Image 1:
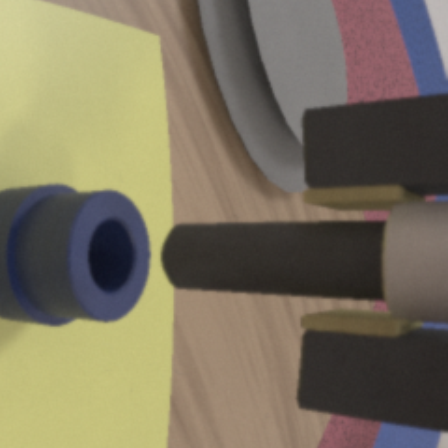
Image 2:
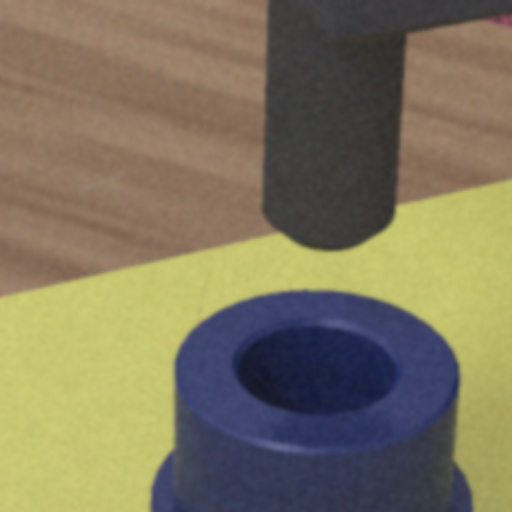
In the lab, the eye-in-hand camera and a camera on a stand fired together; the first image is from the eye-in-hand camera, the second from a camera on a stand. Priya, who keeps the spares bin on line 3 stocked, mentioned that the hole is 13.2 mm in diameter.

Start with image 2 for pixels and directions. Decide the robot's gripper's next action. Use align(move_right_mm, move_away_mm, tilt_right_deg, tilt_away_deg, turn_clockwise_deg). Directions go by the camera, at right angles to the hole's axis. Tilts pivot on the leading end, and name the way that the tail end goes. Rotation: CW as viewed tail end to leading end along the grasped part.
align(-0.4, 0.0, 0, 0, 0)
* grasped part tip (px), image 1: (172, 256)
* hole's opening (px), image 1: (113, 256)
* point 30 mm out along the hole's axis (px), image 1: (260, 259)
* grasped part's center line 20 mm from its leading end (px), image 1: (279, 258)
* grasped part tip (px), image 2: (327, 227)
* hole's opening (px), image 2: (317, 365)
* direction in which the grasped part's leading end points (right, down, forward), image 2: [-0.01, 0.76, 0.65]
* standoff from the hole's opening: 13.4 mm
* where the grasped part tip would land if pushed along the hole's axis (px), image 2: (322, 365)
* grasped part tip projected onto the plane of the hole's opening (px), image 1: (112, 255)
